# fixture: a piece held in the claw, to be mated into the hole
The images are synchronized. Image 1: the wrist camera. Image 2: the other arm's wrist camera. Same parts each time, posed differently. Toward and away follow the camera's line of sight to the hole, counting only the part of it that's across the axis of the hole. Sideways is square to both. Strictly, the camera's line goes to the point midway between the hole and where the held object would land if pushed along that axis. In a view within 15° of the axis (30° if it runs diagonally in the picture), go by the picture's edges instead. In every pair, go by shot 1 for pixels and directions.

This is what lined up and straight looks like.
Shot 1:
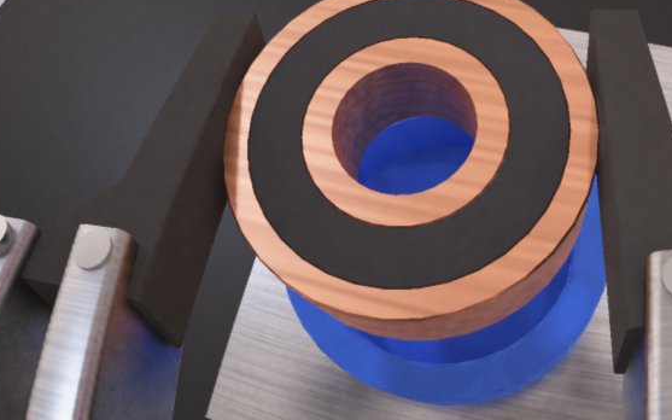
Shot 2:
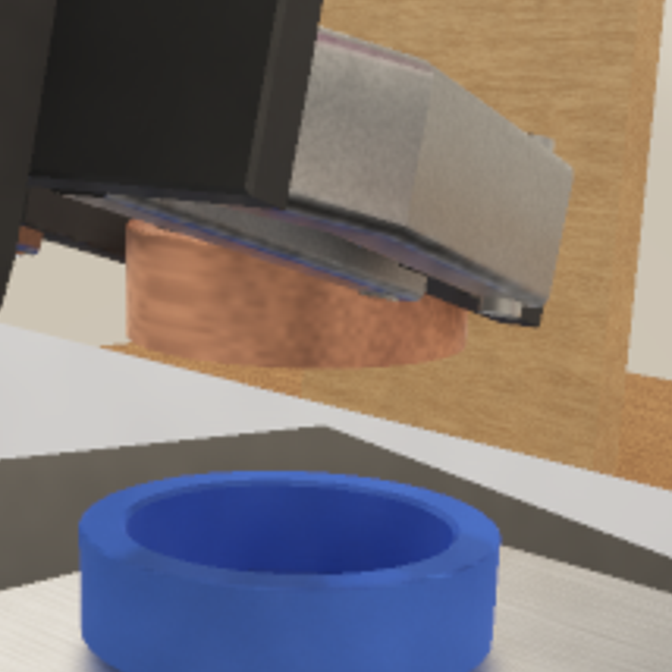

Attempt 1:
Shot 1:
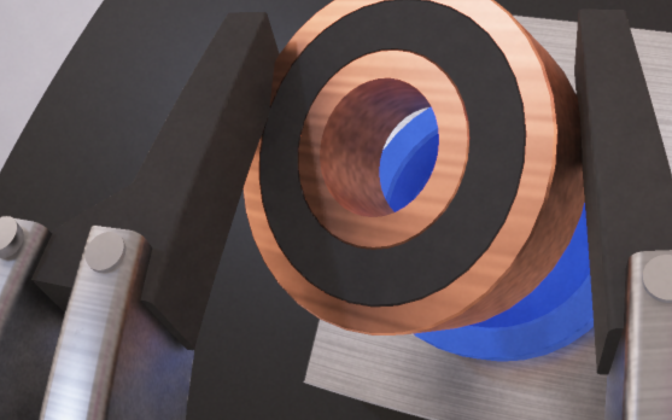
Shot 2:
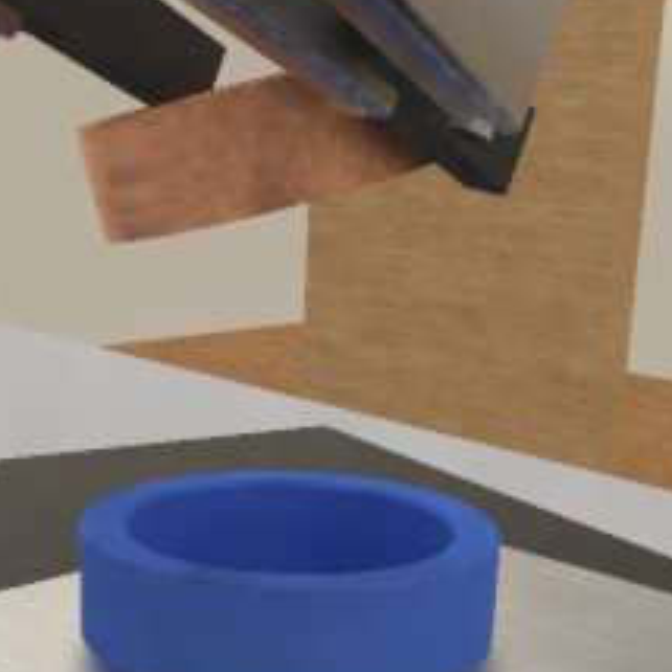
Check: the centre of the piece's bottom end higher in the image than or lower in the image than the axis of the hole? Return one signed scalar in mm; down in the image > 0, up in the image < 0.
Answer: 4
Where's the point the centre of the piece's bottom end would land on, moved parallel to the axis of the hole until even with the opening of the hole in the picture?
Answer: [487, 234]

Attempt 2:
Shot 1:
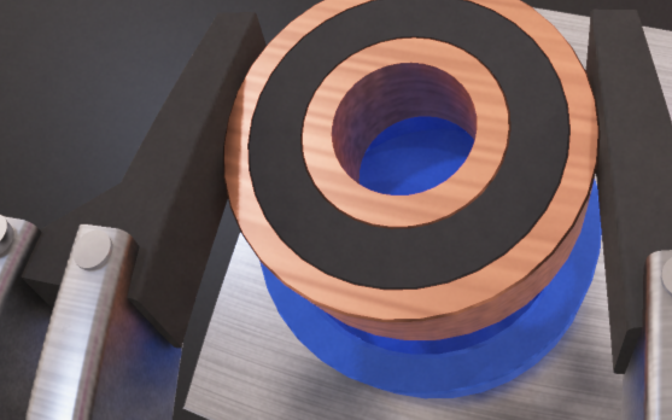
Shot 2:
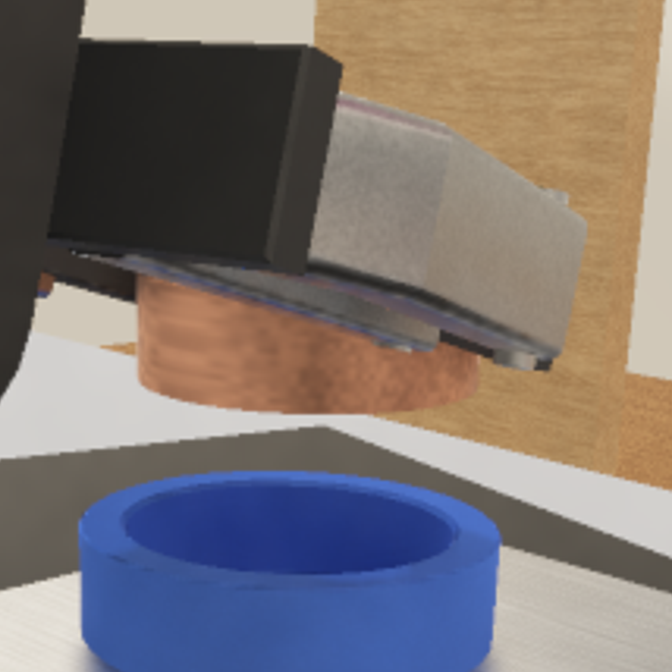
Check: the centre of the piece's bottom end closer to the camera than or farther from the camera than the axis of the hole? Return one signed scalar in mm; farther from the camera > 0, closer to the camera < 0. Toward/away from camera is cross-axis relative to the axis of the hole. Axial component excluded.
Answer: -2
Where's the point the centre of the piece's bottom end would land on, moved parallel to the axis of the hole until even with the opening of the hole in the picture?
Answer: [438, 220]
